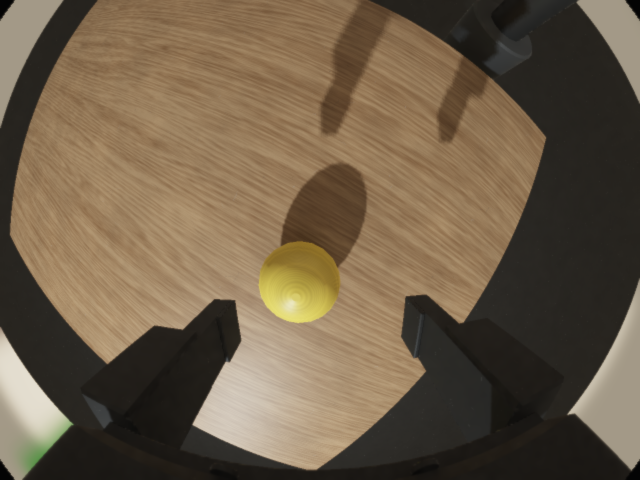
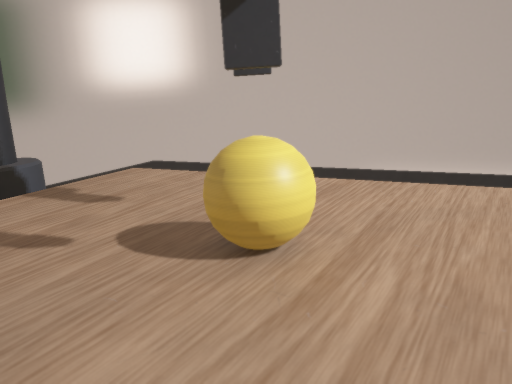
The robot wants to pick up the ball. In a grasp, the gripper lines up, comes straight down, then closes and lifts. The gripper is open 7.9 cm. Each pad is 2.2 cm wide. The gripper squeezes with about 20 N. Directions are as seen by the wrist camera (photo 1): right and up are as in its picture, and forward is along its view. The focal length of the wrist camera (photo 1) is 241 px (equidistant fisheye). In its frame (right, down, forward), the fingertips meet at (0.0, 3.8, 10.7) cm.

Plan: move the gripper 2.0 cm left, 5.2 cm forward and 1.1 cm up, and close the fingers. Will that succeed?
Yes.

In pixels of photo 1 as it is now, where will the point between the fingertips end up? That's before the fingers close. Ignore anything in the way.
(291, 280)

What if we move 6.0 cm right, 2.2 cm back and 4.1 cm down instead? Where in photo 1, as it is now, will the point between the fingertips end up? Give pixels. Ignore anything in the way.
(446, 406)

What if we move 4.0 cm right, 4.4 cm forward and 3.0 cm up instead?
(382, 252)

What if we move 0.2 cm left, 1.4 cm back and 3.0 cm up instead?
(315, 261)

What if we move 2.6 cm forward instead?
(320, 306)

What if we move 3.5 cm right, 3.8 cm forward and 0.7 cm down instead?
(376, 311)

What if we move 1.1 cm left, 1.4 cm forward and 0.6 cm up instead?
(300, 303)

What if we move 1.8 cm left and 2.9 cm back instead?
(269, 347)
